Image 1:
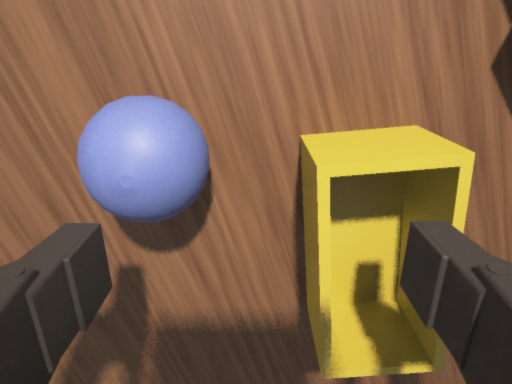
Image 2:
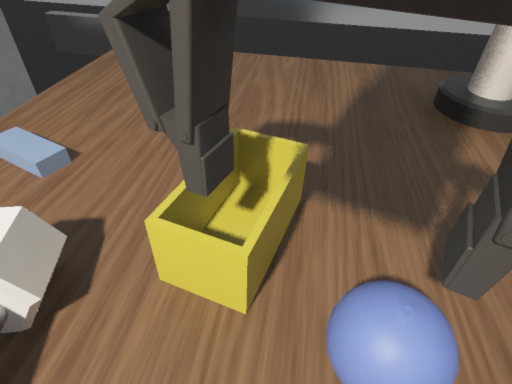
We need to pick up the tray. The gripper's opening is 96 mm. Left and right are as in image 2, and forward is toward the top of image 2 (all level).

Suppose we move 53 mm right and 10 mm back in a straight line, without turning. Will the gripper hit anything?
No.
